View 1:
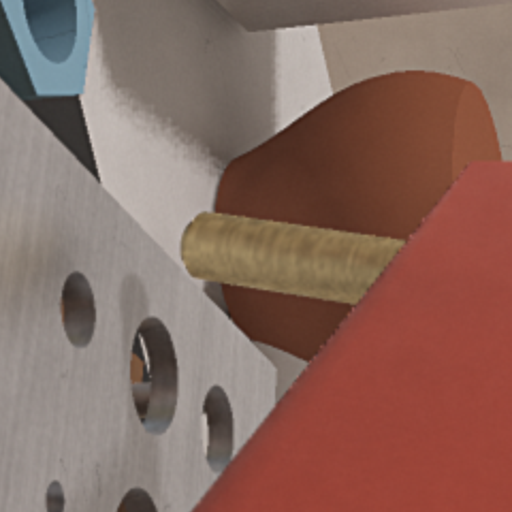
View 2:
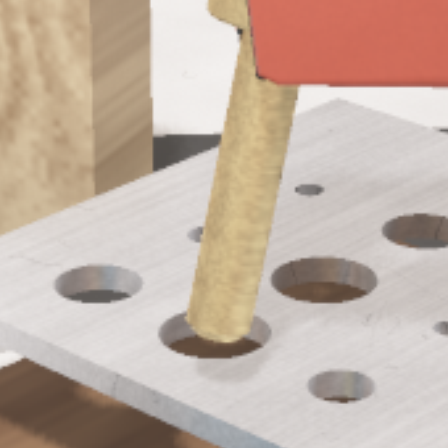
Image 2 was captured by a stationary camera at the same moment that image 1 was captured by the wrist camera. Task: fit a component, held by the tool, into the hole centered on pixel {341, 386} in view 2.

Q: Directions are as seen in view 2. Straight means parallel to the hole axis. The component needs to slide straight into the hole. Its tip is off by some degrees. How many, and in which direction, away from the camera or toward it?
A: 9.8 degrees, toward the camera.
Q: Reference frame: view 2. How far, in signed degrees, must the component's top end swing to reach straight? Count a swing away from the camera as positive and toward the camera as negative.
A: -9.8°
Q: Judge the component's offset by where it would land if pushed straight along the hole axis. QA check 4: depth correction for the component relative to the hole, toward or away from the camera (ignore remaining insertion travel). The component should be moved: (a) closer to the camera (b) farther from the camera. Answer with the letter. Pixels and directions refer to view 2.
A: b
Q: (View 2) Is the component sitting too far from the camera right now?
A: No
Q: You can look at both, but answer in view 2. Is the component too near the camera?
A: Yes
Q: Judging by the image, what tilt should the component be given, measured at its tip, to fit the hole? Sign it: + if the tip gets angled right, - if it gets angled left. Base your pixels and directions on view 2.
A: 10.8°
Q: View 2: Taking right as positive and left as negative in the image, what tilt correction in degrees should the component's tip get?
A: 10.8°
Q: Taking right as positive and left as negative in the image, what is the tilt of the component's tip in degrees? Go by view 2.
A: -10.8°
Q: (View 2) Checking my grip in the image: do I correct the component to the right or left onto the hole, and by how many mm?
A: Right, 14.8 mm
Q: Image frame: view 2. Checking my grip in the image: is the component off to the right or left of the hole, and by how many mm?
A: Left, 14.8 mm
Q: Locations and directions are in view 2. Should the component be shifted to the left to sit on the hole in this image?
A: No
